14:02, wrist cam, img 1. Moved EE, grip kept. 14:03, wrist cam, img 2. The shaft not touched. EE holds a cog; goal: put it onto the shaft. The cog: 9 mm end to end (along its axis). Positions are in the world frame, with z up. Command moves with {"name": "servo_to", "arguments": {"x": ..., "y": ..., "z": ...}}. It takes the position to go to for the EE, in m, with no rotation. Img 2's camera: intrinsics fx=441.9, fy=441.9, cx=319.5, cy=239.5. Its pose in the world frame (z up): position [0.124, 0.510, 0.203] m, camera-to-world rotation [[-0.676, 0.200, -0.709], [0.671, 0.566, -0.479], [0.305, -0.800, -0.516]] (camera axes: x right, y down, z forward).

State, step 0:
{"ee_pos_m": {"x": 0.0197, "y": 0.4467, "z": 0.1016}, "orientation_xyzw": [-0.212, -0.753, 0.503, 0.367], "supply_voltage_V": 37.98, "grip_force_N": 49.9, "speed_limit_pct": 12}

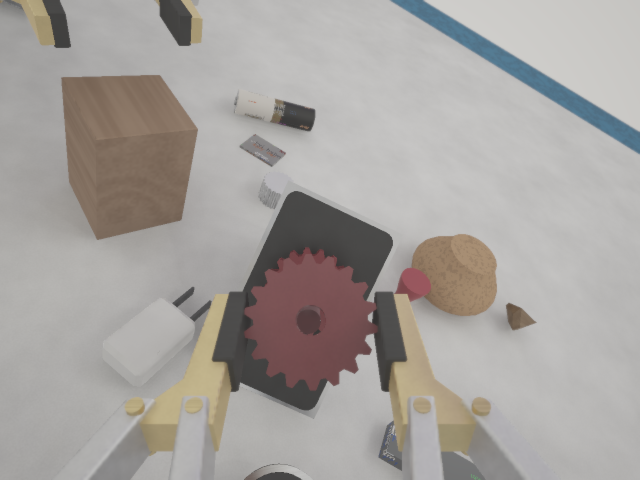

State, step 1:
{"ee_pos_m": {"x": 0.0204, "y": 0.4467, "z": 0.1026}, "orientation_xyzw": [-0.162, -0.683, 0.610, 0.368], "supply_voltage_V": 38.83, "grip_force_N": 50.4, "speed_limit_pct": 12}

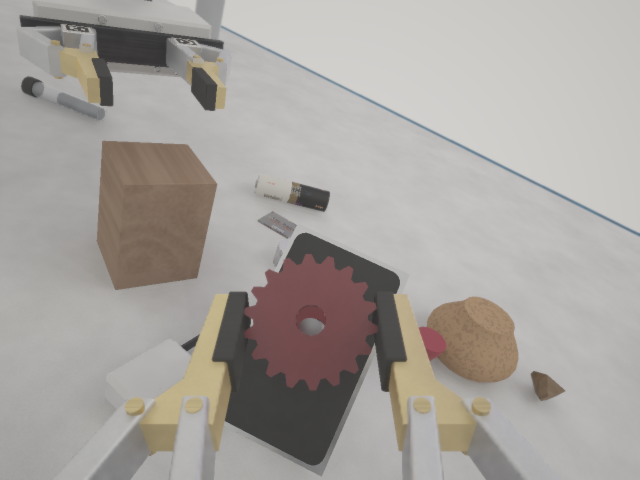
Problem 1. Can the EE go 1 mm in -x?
{"name": "servo_to", "arguments": {"x": 0.0194, "y": 0.4467, "z": 0.1026}}
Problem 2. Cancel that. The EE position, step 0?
{"x": 0.0197, "y": 0.4467, "z": 0.1016}
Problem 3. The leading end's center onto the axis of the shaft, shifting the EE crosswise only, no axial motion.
{"name": "servo_to", "arguments": {"x": 0.0223, "y": 0.4482, "z": 0.0999}}
